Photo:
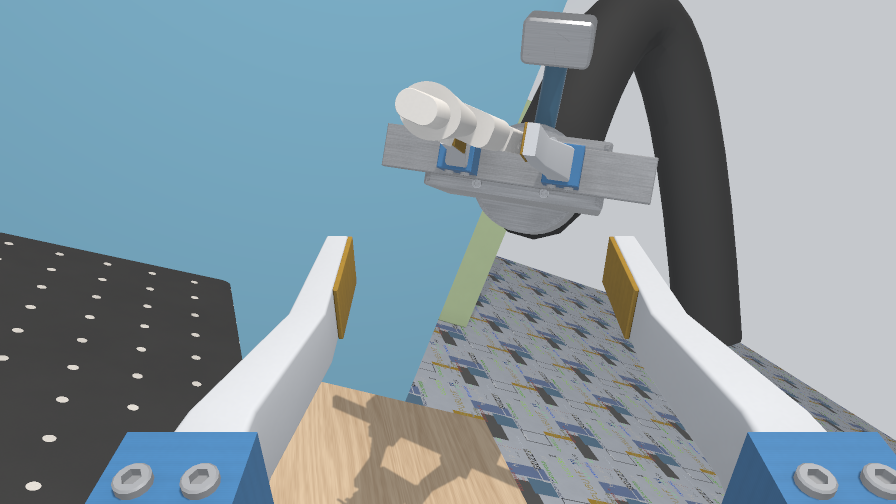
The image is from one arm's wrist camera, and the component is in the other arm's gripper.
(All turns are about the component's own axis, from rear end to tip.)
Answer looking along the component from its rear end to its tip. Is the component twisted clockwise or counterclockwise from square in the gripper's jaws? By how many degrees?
16° counterclockwise

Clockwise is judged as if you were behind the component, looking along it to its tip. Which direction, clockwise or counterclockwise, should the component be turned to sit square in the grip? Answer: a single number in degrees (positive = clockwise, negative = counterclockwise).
16

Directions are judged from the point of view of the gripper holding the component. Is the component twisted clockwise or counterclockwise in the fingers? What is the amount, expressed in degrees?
16° counterclockwise
